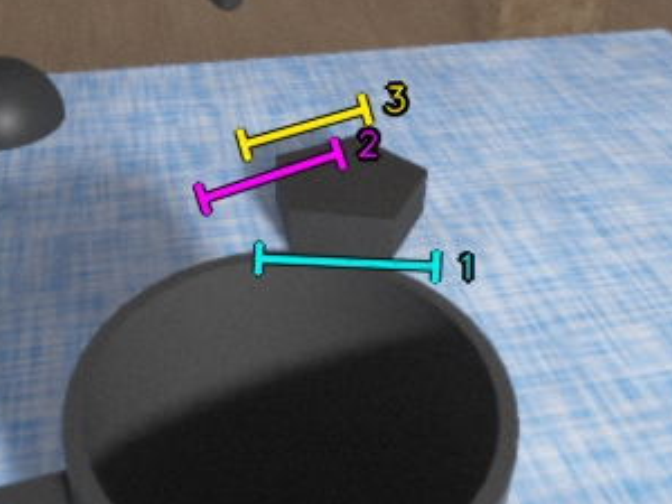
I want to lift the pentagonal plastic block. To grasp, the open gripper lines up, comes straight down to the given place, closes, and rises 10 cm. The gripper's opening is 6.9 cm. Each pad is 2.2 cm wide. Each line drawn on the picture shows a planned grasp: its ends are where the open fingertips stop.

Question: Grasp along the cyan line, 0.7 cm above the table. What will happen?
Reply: A finger catches its edge, and pushes it aside.
